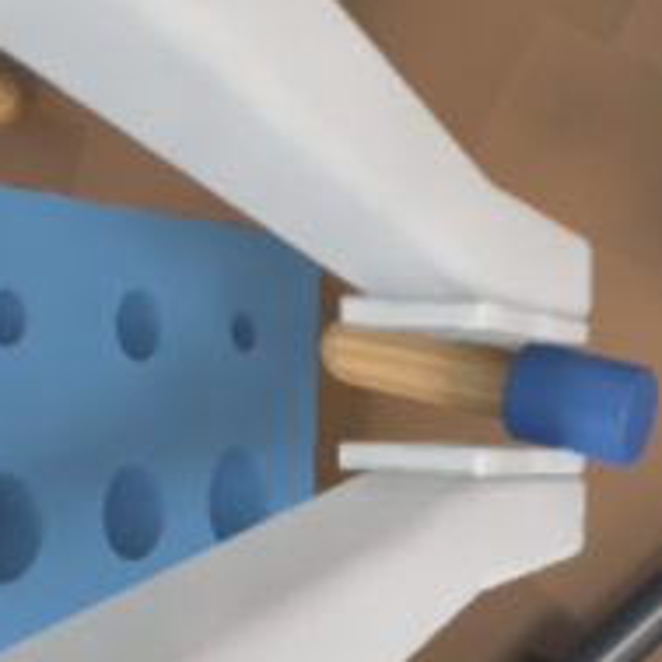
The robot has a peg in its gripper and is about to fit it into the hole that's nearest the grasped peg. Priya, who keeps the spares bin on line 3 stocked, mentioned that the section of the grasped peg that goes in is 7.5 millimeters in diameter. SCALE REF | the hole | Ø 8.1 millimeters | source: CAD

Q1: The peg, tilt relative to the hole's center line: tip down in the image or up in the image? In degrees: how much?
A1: 8° up
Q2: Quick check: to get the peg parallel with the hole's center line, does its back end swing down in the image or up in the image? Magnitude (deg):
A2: 8° up
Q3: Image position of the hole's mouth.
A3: (139, 324)
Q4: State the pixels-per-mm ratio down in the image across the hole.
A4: 9.2
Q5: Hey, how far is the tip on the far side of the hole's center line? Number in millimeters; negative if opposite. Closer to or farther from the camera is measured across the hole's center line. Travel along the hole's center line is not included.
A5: 1.6
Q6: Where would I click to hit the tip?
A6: (326, 342)
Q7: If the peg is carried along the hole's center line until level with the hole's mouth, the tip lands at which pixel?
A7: (148, 326)
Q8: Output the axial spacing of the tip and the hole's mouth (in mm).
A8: 21.1
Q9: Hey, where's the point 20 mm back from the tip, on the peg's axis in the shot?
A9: (497, 383)
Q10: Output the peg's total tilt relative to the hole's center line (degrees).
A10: 8
